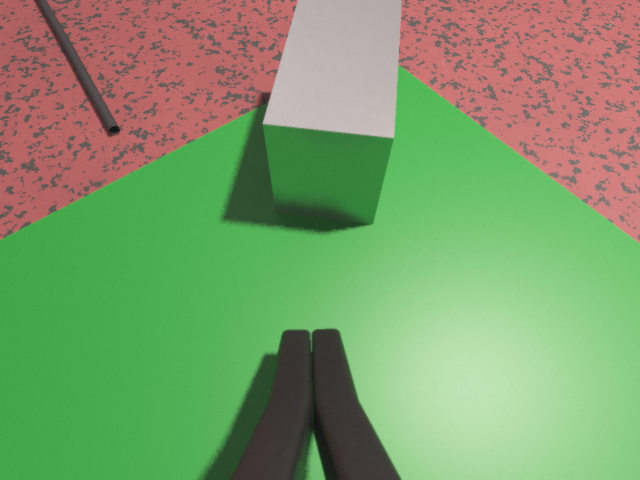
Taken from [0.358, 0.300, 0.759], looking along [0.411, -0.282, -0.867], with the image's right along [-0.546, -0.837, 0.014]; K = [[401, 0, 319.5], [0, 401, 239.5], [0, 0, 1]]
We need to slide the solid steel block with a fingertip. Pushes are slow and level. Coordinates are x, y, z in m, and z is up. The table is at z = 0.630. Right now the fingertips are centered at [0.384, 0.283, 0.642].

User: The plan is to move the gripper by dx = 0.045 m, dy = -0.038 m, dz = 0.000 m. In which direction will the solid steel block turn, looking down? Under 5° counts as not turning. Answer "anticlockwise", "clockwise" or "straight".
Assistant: straight
